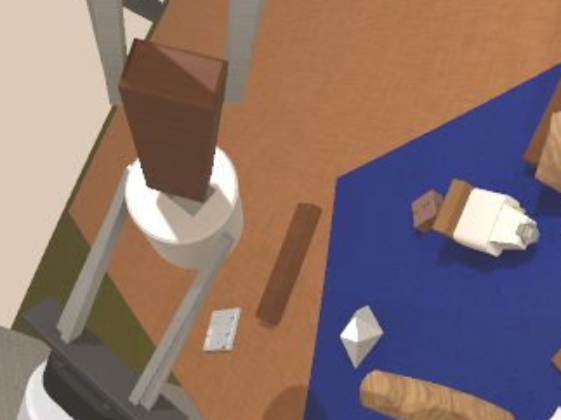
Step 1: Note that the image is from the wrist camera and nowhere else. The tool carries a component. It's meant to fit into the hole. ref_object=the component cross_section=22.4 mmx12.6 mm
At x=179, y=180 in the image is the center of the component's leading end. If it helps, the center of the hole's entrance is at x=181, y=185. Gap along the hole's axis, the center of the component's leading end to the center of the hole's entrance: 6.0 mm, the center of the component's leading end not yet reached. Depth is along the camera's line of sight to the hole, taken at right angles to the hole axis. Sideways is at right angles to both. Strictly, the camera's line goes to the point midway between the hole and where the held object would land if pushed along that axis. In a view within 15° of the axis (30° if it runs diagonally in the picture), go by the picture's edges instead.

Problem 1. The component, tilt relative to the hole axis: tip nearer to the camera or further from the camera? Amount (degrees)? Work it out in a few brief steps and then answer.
Tip at x=179, y=180
50 mm back along its center line: x=177, y=144
If it were straight, that would be at x=158, y=128
The difference has a component of 20.7 px nearer to the camera
At about 2.93 px/mm, that's 20.7 / 2.93 = 7.1 mm
Its rear end leans asin(7.1 / 50) = 8° that way, so its tip points further from the camera
=> Further, 8°

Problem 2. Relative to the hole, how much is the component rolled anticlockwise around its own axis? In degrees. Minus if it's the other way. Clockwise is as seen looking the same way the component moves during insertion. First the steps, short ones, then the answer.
Across its tip, its midline runs from x=154, y=174 to x=204, y=187
Matched to the hole, that would run from x=159, y=164 to x=199, y=197
So it's rolled about 24° anticlockwise
=> 24

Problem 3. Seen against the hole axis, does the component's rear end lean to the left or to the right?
Right

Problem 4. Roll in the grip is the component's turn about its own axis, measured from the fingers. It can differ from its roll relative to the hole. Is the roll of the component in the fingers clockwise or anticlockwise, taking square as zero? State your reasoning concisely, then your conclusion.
Across its tip, its midline runs from x=154, y=174 to x=204, y=187
Square in the fingers, that would run from x=153, y=180 to x=205, y=180
So it's rolled about 16° clockwise
=> Clockwise

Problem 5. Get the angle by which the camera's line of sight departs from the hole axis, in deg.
20°

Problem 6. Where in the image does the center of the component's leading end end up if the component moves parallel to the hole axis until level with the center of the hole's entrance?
x=181, y=185
